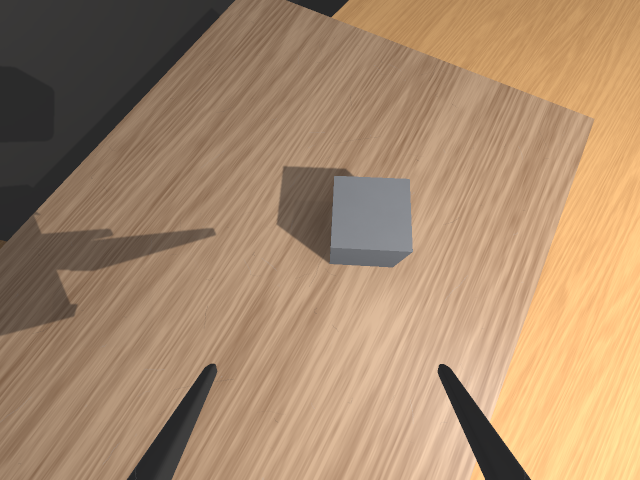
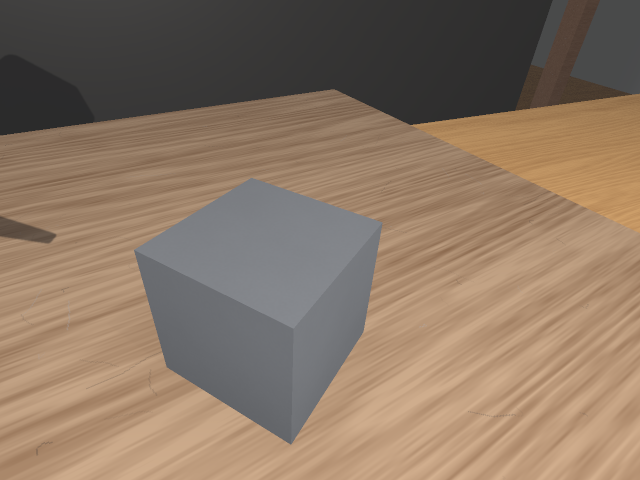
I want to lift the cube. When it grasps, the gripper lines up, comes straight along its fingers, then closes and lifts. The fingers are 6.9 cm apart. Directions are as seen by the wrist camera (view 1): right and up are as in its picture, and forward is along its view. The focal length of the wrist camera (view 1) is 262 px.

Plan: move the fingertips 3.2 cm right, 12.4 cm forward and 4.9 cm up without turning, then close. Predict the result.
It's held firmly, and lifts cleanly.
